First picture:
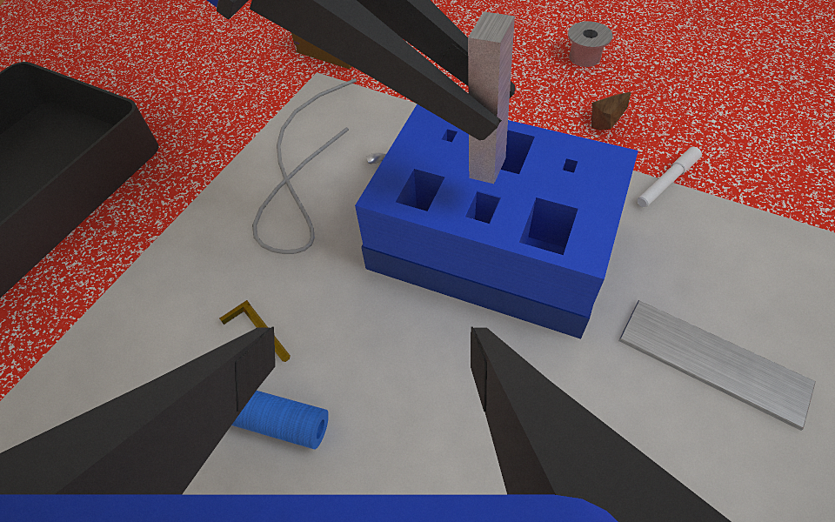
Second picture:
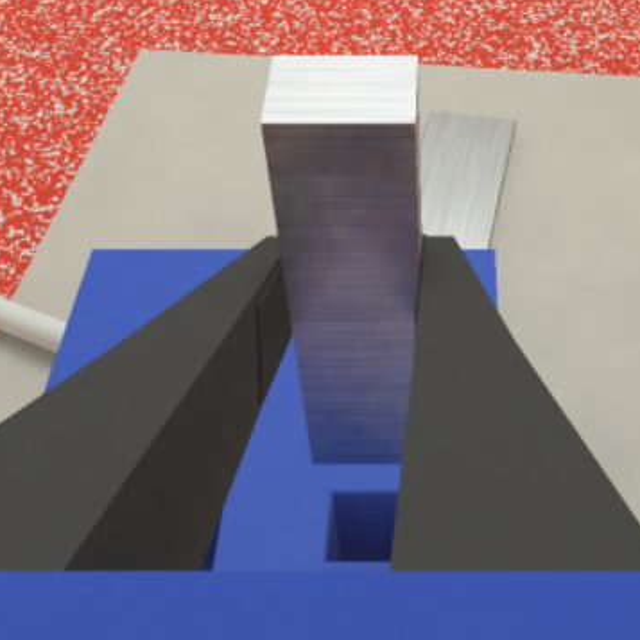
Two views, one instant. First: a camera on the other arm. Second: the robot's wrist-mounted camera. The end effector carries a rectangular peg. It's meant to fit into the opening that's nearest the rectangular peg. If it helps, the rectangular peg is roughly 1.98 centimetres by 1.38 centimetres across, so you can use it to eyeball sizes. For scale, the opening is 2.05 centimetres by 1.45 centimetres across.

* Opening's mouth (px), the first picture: (482, 206)
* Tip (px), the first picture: (487, 168)
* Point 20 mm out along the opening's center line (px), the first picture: (484, 183)
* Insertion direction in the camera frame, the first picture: [0.04, 0.57, 0.82]
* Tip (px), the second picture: (370, 430)
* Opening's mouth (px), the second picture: (380, 525)
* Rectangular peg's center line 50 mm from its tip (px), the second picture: (355, 246)
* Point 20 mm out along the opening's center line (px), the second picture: (376, 468)
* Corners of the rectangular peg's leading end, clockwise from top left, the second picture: (319, 397), (425, 397), (424, 464), (312, 464)
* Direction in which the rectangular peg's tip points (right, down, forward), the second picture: [0.00, 0.75, 0.66]
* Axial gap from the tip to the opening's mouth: 31 mm
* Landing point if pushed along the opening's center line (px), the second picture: (377, 523)
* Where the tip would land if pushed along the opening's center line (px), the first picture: (484, 206)

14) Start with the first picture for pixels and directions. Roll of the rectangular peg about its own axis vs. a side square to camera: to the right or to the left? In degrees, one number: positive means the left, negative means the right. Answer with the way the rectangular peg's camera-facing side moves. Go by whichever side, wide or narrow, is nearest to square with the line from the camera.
17.0

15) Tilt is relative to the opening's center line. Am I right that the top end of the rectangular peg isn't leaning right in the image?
Yes

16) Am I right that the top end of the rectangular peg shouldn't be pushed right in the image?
No

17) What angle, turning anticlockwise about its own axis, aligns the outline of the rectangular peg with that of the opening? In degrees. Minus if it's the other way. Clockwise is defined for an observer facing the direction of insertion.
0.1

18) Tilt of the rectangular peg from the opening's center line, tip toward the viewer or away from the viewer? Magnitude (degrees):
Toward, 0.6°

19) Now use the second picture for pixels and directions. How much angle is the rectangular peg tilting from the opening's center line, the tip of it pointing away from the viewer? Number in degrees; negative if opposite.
2.4

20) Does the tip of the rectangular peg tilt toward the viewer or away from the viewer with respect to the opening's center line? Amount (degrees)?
Away, 2.4°
